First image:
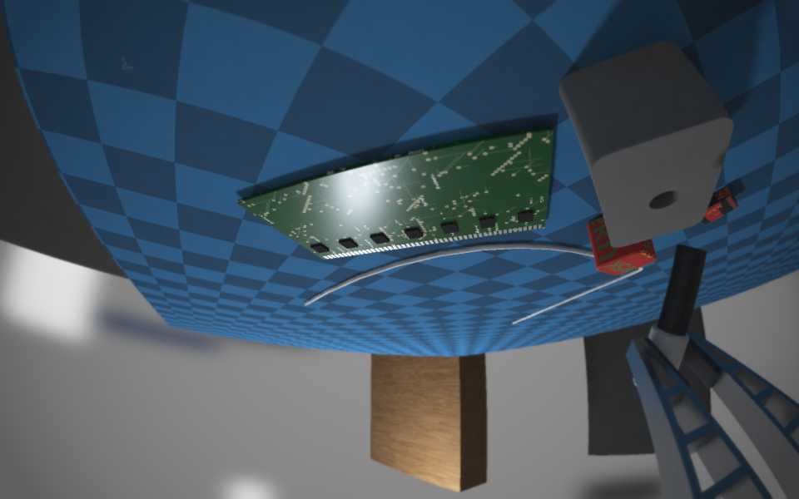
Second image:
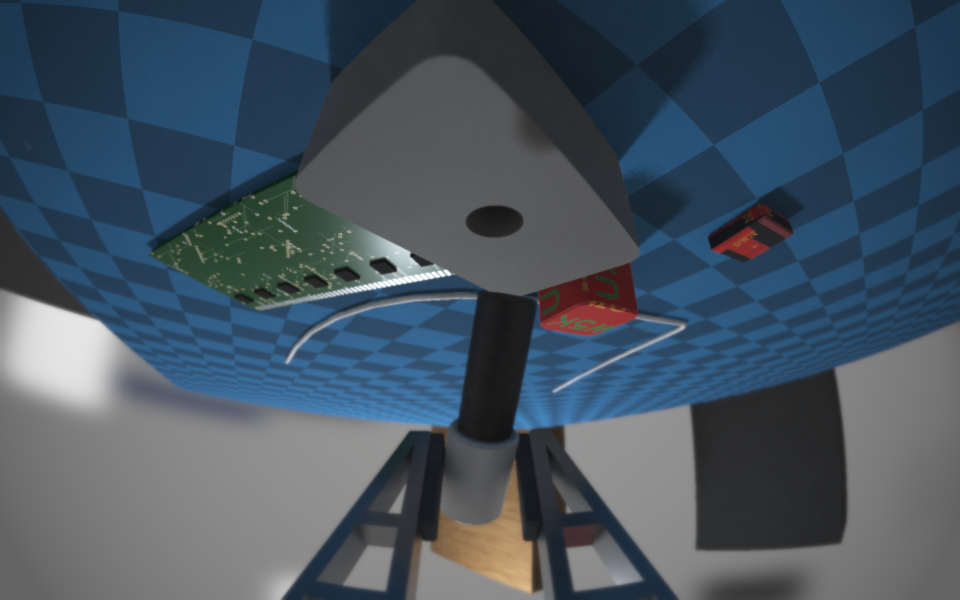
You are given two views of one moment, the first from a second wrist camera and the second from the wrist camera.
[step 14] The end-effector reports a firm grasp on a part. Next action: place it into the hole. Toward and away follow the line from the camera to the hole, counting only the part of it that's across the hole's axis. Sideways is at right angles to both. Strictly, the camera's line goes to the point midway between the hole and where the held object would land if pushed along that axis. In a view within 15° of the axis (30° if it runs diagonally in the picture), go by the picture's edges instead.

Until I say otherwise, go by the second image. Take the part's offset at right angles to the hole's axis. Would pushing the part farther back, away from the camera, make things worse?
No

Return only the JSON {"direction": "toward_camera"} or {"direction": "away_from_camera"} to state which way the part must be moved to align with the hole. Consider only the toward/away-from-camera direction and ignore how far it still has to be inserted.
{"direction": "away_from_camera"}

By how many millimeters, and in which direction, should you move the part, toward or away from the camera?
2.5 mm away from the camera

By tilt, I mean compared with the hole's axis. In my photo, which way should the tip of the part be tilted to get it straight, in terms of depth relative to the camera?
Away from the camera

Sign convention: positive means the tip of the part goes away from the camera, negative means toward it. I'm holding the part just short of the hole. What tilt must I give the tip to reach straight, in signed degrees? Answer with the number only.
30

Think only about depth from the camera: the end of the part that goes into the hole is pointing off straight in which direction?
Toward the camera

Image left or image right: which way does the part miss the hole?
Image right

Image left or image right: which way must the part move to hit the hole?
Image left

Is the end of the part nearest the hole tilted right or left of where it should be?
right
